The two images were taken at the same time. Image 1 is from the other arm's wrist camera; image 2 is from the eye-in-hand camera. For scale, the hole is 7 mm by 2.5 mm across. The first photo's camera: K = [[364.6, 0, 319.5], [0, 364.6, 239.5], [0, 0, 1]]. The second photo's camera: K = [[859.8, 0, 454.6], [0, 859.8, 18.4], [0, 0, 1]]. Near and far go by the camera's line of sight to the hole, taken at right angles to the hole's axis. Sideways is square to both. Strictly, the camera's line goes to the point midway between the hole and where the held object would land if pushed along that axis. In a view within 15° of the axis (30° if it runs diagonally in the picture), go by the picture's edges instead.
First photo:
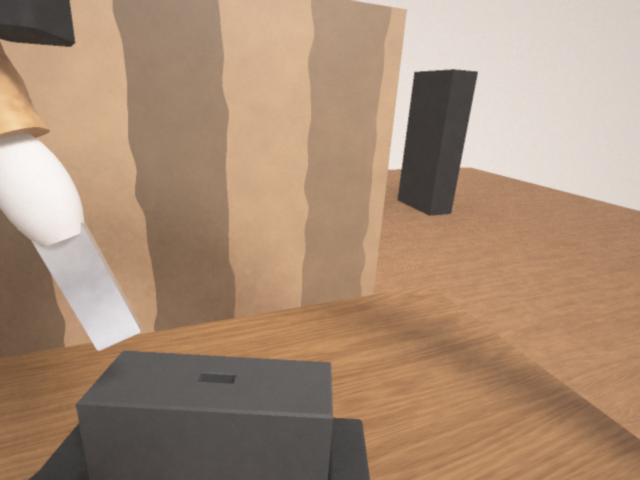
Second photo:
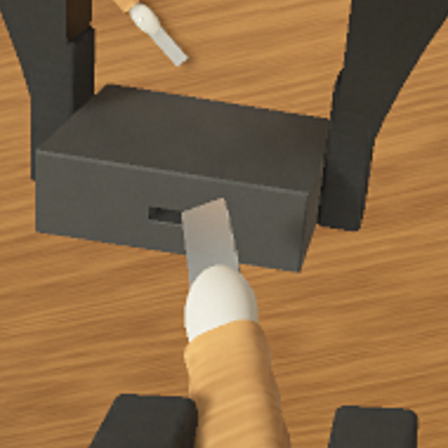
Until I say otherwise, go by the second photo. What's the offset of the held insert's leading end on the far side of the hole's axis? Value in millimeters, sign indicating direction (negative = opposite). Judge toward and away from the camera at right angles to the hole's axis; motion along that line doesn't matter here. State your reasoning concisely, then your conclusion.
The second photo: tip at (204, 209), hole at (170, 217)
The first photo: tip at (120, 339), hole at (216, 377)
Let g be the gap along the axis, d the offset away from the second photo's camera, and s the offset to the right in the second photo
s ≈ 3.7 mm
In the second photo it looks -3.2 mm out along the axis: 0.59 g + 0.81 d - 0.02 s = -3.2
In the first photo it looks -13.3 mm across the axis (right is positive): 0.64 d - 0.77 s = -13.3
Solving: g = 17.1 mm, d = -16.3 mm
=> -16.3

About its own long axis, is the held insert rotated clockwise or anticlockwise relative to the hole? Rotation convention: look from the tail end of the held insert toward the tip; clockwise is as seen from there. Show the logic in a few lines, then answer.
Across its tip, its midline runs from (183, 216) to (225, 201)
Matched to the hole, that would run from (182, 210) to (226, 208)
So it's rolled about 21° anticlockwise
=> anticlockwise

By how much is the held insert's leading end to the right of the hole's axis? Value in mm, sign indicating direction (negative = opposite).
3.7
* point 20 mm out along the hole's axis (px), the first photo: (213, 284)
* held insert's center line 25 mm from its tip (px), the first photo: (27, 176)
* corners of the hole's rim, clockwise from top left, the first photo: (201, 372), (236, 374), (233, 382), (196, 380)
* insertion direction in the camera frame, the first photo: [-0.06, 0.95, 0.31]
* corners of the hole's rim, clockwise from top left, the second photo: (150, 207), (192, 213), (191, 227), (149, 220)
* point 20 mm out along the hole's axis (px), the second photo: (123, 291)
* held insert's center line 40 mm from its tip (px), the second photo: (239, 424)
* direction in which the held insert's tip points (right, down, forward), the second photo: [-0.34, -0.36, 0.87]
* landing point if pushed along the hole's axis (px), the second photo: (236, 154)
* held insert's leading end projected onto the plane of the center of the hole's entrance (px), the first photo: (132, 429)
